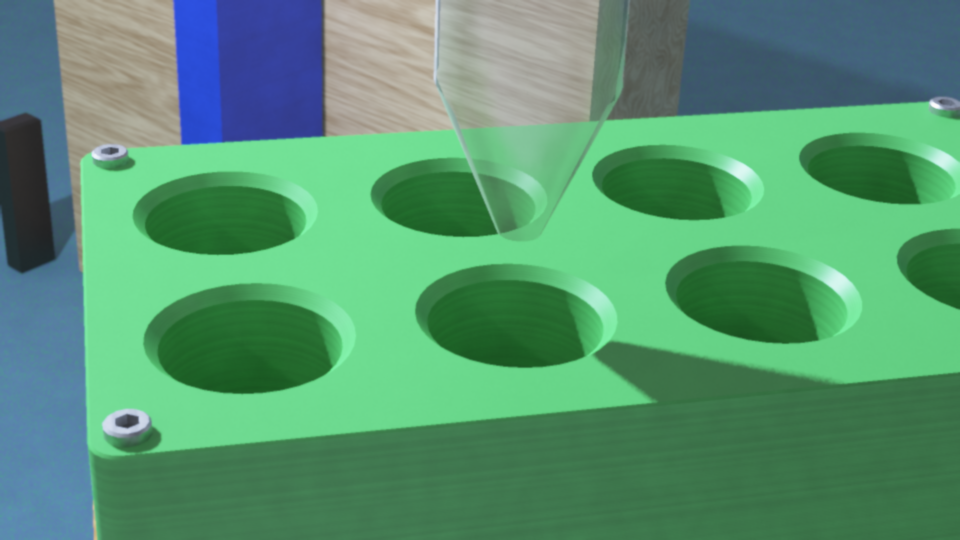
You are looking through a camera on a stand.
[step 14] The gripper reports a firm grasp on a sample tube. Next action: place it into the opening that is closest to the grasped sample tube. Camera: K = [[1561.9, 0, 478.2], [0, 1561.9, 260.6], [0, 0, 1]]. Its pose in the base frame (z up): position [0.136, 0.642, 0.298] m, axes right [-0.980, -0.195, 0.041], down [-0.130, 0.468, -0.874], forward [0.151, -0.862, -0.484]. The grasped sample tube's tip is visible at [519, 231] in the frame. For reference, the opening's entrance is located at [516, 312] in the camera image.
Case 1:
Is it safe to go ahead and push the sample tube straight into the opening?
Yes. It's lined up and straight, so slide it straight in.
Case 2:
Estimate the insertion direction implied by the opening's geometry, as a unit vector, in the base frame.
[0.00, 0.00, -1.00]
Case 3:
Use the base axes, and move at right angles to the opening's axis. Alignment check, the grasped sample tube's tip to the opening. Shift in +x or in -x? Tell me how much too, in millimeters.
0 mm
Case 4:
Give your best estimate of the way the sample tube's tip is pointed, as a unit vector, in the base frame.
[0.00, 0.01, -1.00]
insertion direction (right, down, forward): [-0.04, 0.87, 0.48]
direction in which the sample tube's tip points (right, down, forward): [-0.04, 0.88, 0.48]
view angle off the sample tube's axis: 63°
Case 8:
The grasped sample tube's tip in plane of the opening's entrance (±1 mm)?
no
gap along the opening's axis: 15 mm
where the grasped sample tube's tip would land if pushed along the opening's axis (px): [514, 312]
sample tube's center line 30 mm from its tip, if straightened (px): [530, 49]
